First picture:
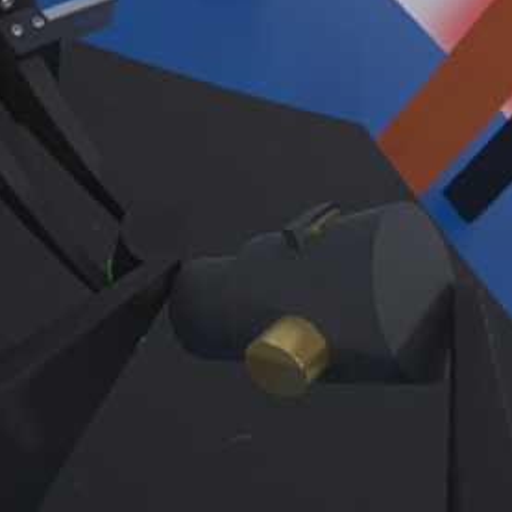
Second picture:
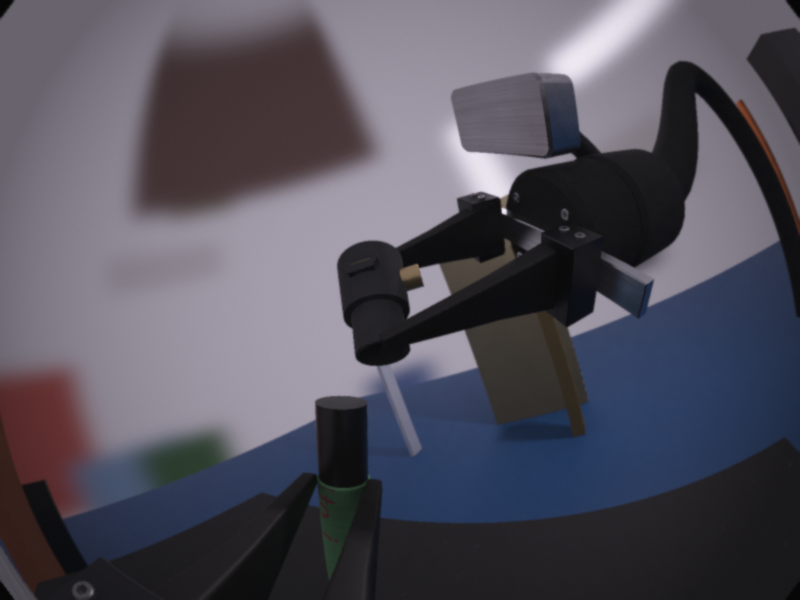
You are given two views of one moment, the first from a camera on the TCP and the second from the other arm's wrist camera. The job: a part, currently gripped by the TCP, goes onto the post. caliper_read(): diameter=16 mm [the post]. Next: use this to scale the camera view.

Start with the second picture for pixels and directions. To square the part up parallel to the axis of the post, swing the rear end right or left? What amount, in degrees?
Right, 7 degrees

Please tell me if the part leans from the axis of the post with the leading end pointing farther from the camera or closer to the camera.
Closer

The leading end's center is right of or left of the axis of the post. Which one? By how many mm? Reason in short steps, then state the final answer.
Leading end at [383, 354], post at [341, 402]
Gap along the axis ≈ 12.9 mm
Pushed straight on, it lands at [382, 389]
Its miss has a component of 41.0 px right
Scale that way ≈ 3.01 px/mm
Offset = 41.0 / 3.01 = 13.6 mm
So: Right, 13.6 mm

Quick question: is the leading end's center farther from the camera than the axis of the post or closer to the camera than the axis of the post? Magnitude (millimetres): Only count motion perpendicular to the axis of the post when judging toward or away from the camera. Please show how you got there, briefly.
The second picture: leading end at [383, 354], post at [341, 402]
The first picture: leading end at [206, 310], post at [156, 233]
Let g be the gap along the axis, d the offset away from the second picture's camera, and s the offset to the right in the second picture
s ≈ 13.7 mm
In the second picture it looks 17.1 mm out along the axis: 0.97 g + 0.26 d - 0.02 s = 17.1
In the first picture it looks 14.1 mm across the axis (right is positive): 0.96 d - 0.29 s = 14.1
Solving: g = 12.9 mm, d = 18.8 mm
So: Farther, 18.8 mm
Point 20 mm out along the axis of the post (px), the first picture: [173, 191]
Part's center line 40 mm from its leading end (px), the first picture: [394, 295]
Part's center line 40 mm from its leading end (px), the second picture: [370, 272]
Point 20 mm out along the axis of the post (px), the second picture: [341, 336]
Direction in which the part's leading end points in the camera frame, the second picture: [0.17, 0.79, -0.59]
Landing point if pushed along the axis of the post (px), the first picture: [192, 328]
